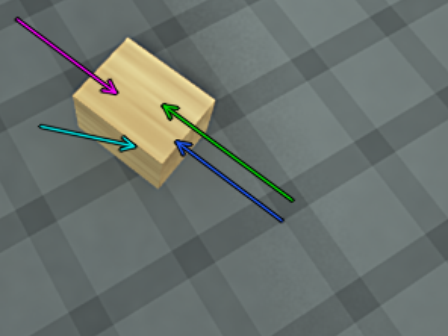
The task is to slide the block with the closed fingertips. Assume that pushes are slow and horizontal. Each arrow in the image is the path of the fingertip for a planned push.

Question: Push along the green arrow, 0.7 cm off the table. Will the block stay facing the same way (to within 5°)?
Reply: No
